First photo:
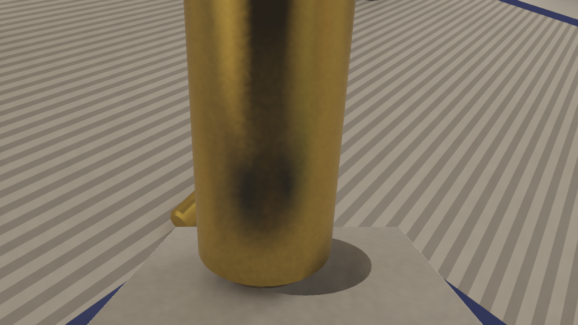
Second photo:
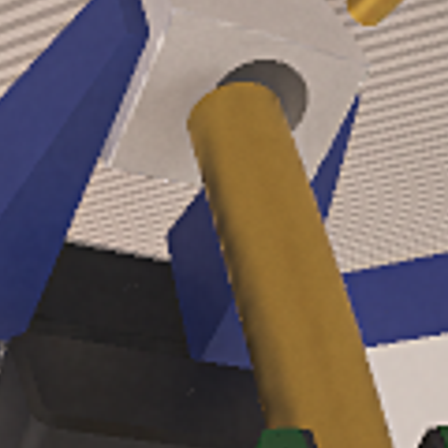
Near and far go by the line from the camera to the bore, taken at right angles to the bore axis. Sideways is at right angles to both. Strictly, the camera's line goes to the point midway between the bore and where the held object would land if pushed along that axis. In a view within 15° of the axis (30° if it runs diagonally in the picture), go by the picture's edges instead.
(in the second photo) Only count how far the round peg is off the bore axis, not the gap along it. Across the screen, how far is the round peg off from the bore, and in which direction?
4 mm to the left
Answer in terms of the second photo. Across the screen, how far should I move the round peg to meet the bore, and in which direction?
4 mm to the right
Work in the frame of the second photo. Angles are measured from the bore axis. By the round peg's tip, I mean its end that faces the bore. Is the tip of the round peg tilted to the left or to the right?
The tip is tilted to the right.
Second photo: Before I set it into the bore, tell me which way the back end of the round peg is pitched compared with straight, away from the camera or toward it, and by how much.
Away from the camera by 9°
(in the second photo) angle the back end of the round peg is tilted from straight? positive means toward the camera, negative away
-9°
